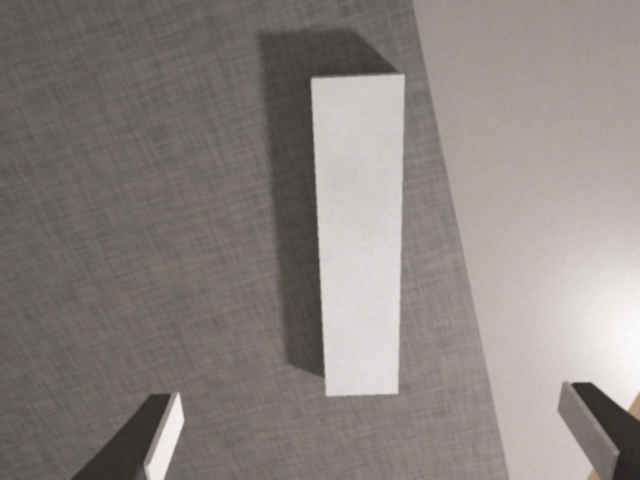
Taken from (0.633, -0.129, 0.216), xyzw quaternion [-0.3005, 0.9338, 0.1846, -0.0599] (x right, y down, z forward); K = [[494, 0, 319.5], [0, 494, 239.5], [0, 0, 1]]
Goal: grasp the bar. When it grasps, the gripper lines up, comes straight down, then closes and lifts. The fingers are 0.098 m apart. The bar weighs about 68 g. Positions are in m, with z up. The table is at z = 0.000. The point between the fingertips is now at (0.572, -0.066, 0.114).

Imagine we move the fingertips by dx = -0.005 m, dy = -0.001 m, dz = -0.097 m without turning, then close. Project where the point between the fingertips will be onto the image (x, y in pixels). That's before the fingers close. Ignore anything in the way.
(360, 254)

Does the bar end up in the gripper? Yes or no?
No

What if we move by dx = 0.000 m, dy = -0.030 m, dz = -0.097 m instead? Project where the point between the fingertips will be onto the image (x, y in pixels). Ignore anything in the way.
(392, 197)

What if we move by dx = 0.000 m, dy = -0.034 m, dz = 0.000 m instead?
(456, 309)

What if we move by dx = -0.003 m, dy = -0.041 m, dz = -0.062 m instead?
(430, 209)

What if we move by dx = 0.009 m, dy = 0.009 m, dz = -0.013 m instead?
(321, 375)

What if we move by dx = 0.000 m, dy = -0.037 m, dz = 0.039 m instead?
(531, 417)

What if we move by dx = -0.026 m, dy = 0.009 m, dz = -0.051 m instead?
(397, 357)

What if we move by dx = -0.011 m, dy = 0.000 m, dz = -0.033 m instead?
(386, 347)
